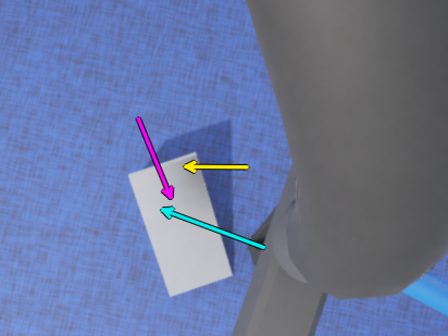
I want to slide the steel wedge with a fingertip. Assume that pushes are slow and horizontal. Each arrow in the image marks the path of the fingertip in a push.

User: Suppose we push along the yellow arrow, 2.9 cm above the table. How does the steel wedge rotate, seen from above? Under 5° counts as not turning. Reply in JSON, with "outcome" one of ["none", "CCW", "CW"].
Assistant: {"outcome": "CCW"}
